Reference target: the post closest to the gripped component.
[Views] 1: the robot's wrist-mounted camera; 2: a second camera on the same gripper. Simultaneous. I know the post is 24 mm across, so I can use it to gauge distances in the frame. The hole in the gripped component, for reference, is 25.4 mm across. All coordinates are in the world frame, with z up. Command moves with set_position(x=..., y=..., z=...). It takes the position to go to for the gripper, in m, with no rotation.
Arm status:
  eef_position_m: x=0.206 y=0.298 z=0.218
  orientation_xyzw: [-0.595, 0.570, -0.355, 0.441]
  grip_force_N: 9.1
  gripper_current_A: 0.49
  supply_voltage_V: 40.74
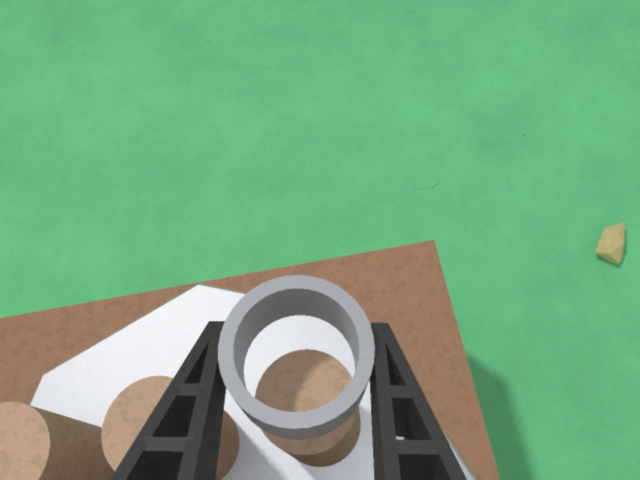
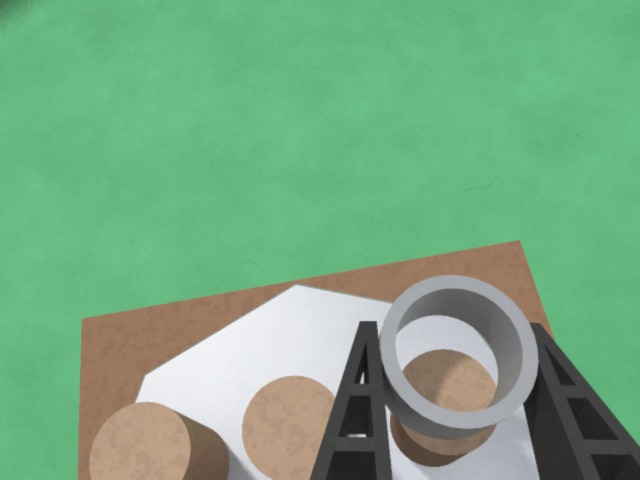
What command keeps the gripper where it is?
set_position(x=0.206, y=0.298, z=0.218)

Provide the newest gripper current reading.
0.49 A
